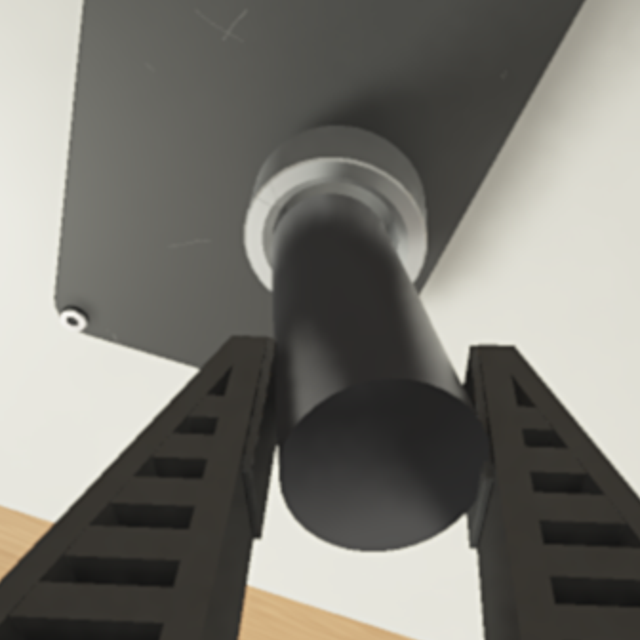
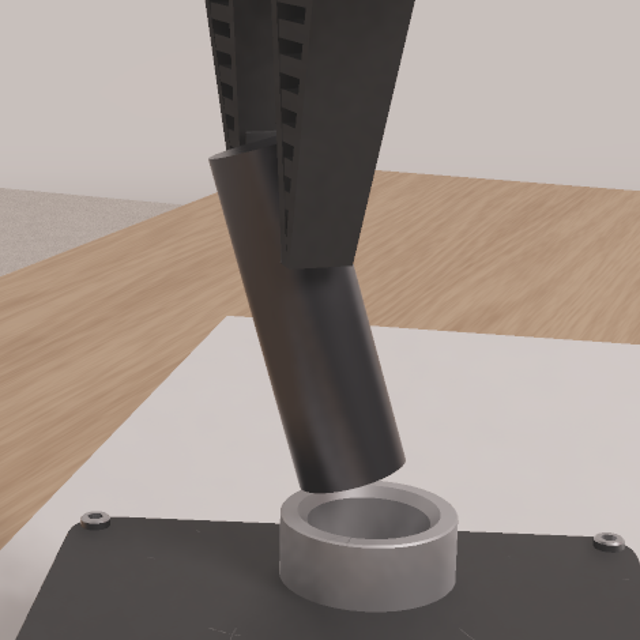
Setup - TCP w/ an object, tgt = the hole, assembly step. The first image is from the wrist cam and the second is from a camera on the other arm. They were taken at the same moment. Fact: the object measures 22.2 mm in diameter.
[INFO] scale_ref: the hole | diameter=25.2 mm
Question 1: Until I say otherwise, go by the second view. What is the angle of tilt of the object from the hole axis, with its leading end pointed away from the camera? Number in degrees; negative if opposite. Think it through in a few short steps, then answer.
If it were straight, the object would be seen about 70° from end-on
It's seen about 73° from end-on
Its tail end leans 73 - 70 = 3° farther from the camera, so its leading end points closer to the camera
=> -3
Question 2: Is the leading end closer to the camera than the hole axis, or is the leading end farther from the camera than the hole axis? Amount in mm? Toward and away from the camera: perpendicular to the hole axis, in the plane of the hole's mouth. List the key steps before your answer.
The second view: leading end at (352, 472), hole at (368, 511)
The first view: leading end at (330, 254), hole at (335, 246)
Let g be the gap along the axis, d the offset away from the second view's camera, and s the offset to the right in the second view
s ≈ -3.5 mm
In the second view it looks 7.6 mm out along the axis: 0.93 g + 0.37 d = 7.6
In the first view it looks -0.7 mm across the axis (right is positive): 0.97 d - 0.26 s = -0.7
Solving: g = 8.8 mm, d = -1.7 mm
=> closer, 1.7 mm
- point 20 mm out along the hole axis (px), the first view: (328, 307)
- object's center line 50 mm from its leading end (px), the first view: (363, 384)
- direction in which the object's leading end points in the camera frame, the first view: [-0.11, -0.53, 0.84]
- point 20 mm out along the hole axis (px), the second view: (371, 417)
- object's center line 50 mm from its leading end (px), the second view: (287, 235)
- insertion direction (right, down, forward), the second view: [-0.01, 0.97, 0.23]
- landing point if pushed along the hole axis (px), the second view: (351, 513)
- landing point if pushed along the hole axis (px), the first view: (333, 228)
